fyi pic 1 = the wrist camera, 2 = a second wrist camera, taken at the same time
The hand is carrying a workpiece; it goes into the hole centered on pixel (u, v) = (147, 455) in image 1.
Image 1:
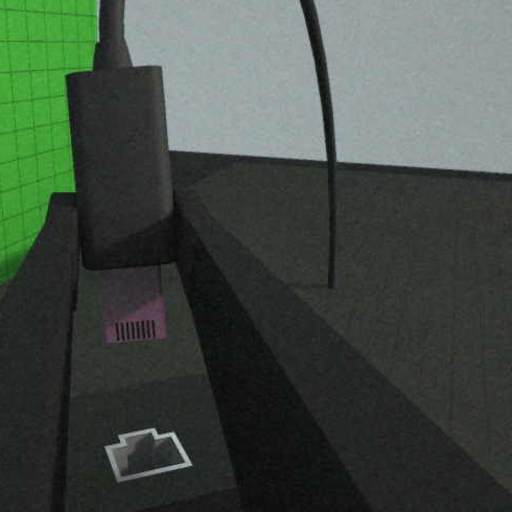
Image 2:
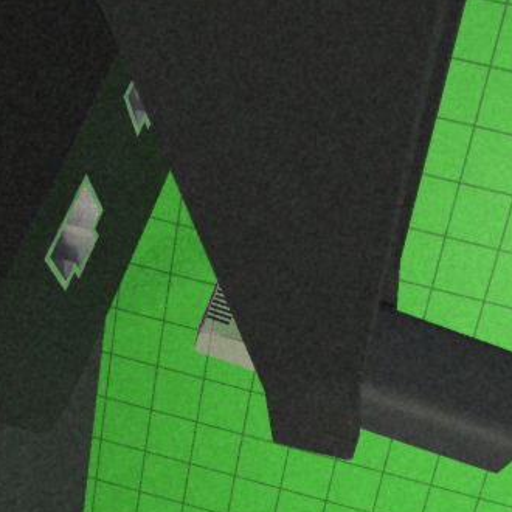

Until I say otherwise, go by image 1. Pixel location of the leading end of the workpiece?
[135, 336]
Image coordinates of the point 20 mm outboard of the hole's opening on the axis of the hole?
[145, 362]
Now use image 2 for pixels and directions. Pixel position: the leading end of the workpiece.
[207, 309]
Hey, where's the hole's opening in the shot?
[75, 233]
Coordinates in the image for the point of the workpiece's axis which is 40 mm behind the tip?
[447, 392]
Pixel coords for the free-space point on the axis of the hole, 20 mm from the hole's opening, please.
[208, 267]
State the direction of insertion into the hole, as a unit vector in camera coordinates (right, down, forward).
[-0.97, -0.25, 0.07]
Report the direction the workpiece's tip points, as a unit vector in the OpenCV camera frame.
[-0.94, -0.33, -0.13]
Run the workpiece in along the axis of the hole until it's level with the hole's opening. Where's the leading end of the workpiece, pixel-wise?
[92, 279]
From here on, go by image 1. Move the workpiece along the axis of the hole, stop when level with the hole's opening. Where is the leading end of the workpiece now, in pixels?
[137, 416]
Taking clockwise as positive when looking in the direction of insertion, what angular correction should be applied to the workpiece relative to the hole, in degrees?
-13°
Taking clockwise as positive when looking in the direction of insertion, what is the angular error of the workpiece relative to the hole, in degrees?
13°
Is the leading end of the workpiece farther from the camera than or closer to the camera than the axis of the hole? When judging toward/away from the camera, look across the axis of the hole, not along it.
farther
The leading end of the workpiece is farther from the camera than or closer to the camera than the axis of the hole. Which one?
farther
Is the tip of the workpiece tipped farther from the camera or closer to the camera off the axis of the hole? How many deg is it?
closer, 12 degrees
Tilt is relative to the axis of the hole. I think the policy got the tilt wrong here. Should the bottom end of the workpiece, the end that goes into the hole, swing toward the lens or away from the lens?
away
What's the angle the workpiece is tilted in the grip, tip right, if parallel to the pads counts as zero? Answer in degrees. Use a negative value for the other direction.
4
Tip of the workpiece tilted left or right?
Right
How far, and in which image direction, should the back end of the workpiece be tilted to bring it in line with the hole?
4° to the right
